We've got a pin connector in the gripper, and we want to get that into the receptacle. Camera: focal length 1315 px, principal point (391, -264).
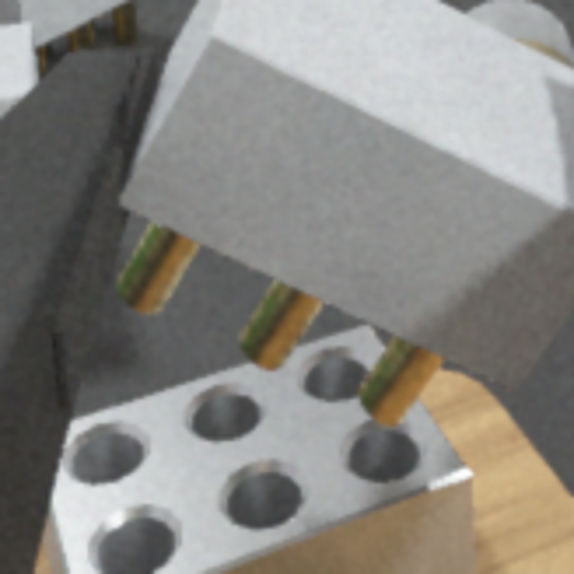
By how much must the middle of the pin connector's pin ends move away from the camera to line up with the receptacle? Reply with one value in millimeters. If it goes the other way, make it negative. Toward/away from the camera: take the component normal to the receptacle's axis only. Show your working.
Bottom at (270, 302), receptacle at (244, 450)
Gap along the axis ≈ 16.1 mm
Pushed straight in, it lands at (281, 452)
Its miss has a component of 7.1 px closer to the camera
Scale that way ≈ 7.55 px/mm
Offset = 7.1 / 7.55 = 0.9 mm
Final answer: 0.9

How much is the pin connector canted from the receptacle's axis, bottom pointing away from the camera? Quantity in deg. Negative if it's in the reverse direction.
10

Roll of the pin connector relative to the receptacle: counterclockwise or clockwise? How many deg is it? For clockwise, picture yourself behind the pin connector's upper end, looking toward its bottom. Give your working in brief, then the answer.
Across its bottom, its midline runs from (138, 240) to (398, 362)
Matched to the receptacle, that would run from (137, 286) to (388, 316)
So it's rolled about 24° clockwise
Final answer: 24° clockwise

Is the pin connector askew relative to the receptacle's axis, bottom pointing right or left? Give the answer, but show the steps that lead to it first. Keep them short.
Bottom at (270, 302)
20 mm back along its center line: (372, 137)
If it were straight, that would be at (254, 105)
The difference has a component of 113.0 px right
At about 11.16 px/mm, that's 113.0 / 11.16 = 10.1 mm
Its upper end leans asin(10.1 / 20) = 30° that way, so its bottom points left
Final answer: Left

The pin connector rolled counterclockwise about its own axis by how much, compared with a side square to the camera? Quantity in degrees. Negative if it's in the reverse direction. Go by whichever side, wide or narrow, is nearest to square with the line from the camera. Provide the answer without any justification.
15

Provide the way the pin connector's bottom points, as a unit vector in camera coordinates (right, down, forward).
[-0.48, 0.84, 0.24]
